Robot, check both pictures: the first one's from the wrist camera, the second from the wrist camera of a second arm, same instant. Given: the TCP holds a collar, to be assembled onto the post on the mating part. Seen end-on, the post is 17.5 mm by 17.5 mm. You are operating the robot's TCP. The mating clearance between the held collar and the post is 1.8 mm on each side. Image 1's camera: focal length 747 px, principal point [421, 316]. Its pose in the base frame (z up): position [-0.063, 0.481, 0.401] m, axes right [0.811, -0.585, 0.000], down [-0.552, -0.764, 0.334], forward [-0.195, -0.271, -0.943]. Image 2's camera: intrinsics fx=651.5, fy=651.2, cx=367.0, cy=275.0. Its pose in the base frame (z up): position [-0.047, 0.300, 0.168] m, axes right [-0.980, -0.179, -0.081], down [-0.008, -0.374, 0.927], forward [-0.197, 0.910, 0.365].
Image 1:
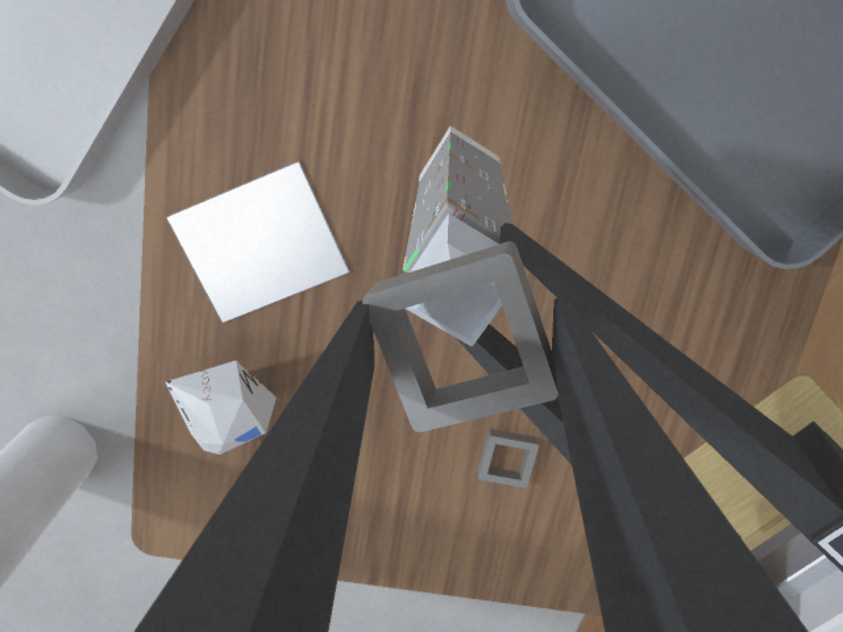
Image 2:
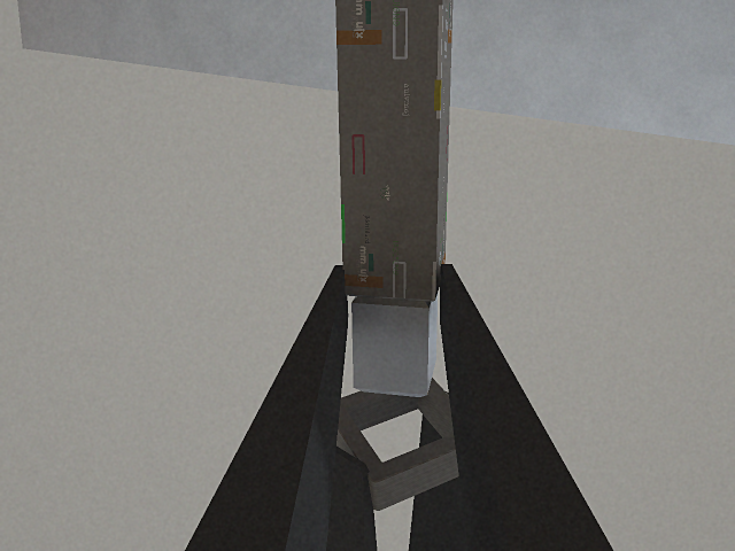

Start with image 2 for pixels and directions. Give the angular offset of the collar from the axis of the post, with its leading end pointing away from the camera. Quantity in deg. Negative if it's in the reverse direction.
-10
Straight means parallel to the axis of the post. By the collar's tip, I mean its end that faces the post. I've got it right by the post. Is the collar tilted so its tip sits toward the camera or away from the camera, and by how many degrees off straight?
Tip toward the camera, 10°
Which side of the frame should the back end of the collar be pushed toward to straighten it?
Left
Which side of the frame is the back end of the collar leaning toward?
Right
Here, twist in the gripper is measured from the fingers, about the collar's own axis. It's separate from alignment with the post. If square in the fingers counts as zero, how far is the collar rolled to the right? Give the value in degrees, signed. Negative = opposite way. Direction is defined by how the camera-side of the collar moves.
-19
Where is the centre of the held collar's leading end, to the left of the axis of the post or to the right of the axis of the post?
right
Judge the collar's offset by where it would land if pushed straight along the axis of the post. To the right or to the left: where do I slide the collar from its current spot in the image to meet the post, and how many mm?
To the left, 1.2 mm
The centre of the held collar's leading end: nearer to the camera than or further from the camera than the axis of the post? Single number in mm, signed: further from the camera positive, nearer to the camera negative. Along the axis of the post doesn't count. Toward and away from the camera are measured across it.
-2.8
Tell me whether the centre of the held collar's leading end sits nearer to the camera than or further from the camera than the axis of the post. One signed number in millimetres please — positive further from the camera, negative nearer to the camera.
-2.8
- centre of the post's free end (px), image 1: [460, 300]
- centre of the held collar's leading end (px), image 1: [466, 330]
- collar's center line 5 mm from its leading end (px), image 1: [462, 339]
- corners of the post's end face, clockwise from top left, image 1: [450, 259], [504, 291], [469, 339], [416, 309]
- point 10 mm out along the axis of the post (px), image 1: [460, 319]
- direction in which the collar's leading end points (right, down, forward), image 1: [0.20, -0.33, 0.92]
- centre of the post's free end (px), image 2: [396, 380]
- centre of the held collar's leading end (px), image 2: [401, 419]
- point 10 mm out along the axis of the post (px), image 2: [396, 415]
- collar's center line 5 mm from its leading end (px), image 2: [401, 434]
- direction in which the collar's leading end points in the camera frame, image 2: [-0.06, -0.87, -0.49]
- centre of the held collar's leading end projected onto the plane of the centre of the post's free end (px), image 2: [401, 386]
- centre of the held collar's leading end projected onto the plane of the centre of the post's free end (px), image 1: [466, 312]
